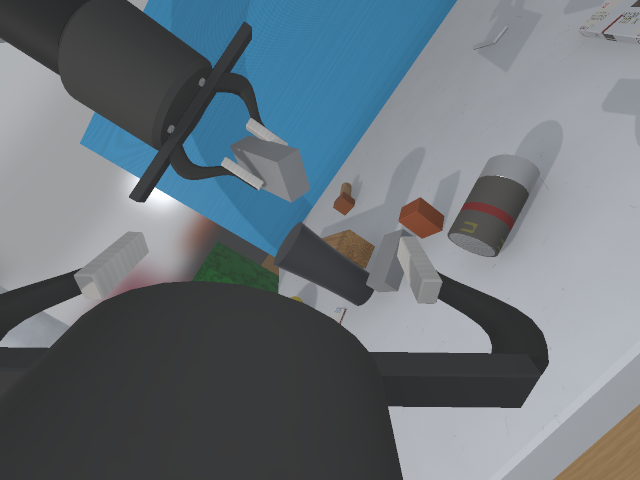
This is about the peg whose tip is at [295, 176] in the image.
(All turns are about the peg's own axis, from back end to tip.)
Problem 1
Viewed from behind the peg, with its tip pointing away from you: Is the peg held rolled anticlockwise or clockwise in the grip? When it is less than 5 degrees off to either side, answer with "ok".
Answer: Anticlockwise

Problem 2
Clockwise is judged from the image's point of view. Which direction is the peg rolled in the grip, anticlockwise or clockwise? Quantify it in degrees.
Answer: Clockwise, 28 degrees

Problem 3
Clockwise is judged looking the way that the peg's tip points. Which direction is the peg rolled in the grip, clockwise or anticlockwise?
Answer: Anticlockwise

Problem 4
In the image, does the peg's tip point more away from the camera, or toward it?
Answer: Toward
